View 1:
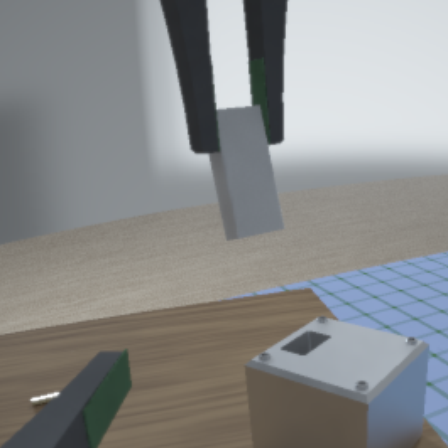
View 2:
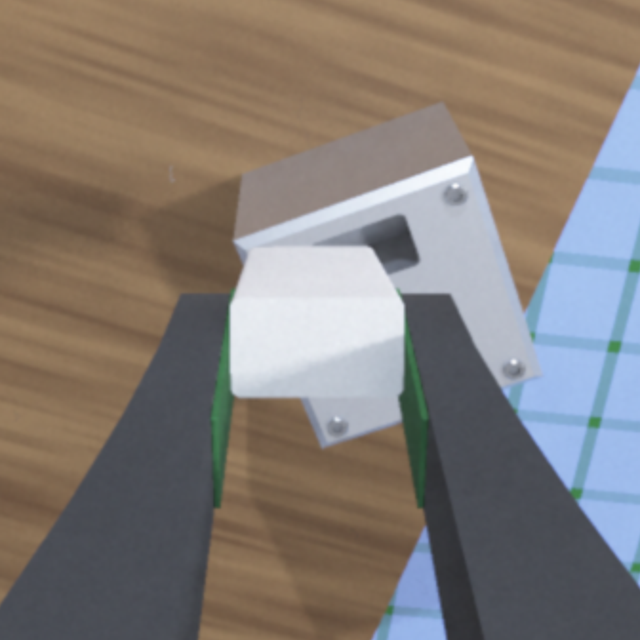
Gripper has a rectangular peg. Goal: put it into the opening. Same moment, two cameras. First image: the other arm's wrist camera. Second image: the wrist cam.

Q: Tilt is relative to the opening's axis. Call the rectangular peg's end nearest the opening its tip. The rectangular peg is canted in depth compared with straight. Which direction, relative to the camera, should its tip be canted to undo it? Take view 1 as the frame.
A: Away from the camera
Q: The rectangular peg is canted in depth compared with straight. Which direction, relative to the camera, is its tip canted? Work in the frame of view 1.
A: Toward the camera
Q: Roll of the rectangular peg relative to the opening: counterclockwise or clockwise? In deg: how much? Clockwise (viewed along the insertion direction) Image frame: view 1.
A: clockwise, 20°
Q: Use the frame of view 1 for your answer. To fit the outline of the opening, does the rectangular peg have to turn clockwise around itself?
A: no
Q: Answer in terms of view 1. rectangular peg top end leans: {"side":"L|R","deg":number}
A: {"side":"L","deg":8}
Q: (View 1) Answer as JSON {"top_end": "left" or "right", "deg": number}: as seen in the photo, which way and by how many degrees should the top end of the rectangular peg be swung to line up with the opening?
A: {"top_end": "right", "deg": 8}
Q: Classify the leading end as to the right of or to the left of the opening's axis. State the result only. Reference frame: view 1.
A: left
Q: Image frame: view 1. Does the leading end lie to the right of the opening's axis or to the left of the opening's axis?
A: left
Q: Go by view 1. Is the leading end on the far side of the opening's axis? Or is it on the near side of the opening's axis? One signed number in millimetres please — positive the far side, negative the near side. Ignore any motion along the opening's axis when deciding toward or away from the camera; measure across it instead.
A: 4.7
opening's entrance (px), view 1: [306, 342]
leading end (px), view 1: [255, 234]
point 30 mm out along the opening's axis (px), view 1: [303, 269]
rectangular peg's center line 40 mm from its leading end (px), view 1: [234, 129]
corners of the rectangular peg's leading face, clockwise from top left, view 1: [225, 240], [270, 230], [286, 228], [239, 238]
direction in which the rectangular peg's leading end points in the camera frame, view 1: [0.19, 0.96, 0.22]
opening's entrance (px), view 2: [365, 254]
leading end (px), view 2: [311, 283]
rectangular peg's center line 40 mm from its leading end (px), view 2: [316, 334]
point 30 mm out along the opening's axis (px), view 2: [377, 319]
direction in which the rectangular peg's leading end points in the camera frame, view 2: [0.00, -0.14, 0.99]
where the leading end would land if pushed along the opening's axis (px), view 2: [307, 194]
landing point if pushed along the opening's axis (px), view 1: [263, 339]
